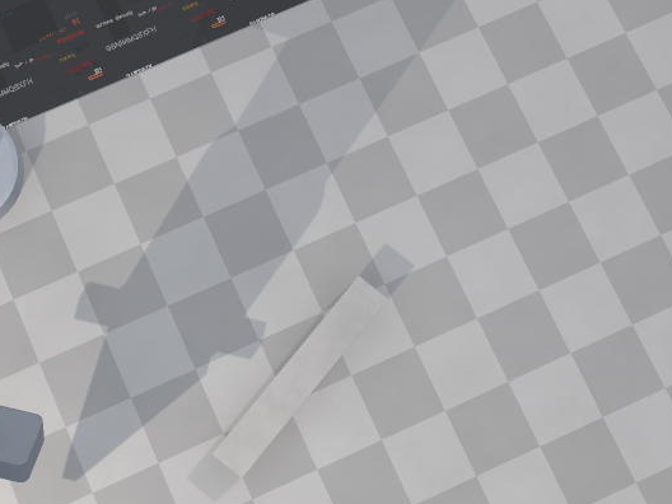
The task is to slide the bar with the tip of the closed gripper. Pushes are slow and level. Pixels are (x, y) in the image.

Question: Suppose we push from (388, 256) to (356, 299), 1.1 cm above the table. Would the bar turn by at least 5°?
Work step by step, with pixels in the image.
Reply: In the image, it goes mostly down.
The center of mass is at (300, 376).
The push's line passes through the center of mass.
Pushing down, through the center of mass, slides it with almost no turn.
Answer: No.
